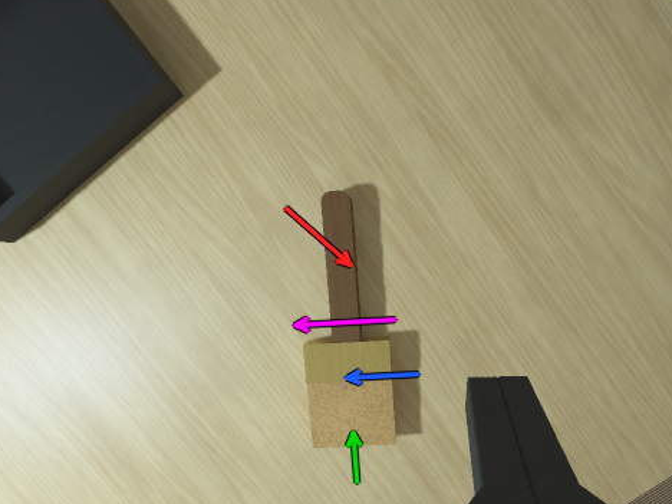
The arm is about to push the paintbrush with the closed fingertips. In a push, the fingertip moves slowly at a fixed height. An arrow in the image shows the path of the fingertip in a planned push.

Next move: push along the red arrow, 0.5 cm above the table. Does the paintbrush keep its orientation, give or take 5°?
No.
